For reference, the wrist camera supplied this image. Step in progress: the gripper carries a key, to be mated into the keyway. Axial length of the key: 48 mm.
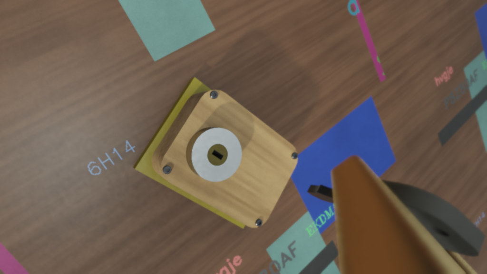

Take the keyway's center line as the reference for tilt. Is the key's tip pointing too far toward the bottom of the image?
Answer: Yes
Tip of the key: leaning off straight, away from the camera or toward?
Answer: Away
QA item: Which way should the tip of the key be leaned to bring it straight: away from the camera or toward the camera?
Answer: The tip should be leaned 4.6° toward the camera.
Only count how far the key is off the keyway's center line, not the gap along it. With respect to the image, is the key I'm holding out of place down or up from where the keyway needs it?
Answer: down
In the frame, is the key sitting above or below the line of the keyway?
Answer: Below
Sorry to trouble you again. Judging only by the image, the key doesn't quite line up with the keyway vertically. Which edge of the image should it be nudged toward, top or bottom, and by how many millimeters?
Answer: Top, 2.9 mm
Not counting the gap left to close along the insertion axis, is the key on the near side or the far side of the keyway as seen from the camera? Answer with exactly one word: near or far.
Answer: near
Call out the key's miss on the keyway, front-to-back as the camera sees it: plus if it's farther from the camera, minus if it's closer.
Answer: -1.2 mm
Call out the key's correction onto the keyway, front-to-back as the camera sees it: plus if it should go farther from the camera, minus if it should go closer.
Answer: +1.2 mm
